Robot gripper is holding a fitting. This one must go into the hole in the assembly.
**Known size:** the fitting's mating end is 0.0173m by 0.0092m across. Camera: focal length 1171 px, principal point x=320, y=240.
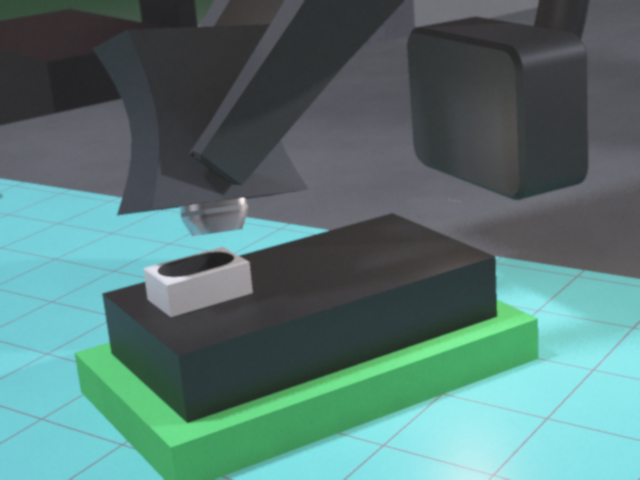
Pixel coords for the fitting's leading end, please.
x=217, y=232

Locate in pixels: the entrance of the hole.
x=196, y=264

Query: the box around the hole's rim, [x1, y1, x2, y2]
[157, 251, 234, 277]

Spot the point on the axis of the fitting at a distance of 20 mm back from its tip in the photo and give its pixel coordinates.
x=206, y=152

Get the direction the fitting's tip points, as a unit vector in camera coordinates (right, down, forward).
[0.14, 0.99, 0.03]

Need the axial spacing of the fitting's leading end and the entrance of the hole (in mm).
6.6

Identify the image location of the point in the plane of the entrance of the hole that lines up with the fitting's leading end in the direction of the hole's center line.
x=220, y=257

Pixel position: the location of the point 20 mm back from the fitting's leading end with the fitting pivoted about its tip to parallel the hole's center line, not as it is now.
x=208, y=154

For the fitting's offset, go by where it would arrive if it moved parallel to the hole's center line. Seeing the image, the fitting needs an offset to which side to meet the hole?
The left

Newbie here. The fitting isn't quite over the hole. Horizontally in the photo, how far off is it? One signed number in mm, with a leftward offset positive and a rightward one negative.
-6.1 mm

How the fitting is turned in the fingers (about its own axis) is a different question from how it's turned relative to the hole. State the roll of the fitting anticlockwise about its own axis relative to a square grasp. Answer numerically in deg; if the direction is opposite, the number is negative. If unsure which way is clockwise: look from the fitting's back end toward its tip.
3

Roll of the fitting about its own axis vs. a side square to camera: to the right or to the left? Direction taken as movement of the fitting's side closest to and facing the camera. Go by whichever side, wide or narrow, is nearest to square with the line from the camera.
Right

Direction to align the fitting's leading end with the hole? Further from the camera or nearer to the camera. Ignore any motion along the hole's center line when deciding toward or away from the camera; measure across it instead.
Nearer

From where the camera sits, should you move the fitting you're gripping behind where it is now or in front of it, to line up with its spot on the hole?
In front

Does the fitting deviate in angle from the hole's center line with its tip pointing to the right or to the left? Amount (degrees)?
1° right

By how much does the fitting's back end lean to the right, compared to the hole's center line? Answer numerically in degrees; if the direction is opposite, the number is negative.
-1

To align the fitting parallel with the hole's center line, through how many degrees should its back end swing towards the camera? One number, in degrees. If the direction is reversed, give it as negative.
19

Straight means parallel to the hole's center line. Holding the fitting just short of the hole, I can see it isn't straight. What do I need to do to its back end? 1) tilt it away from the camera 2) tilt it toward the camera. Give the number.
2

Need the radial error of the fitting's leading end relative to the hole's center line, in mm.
6.6
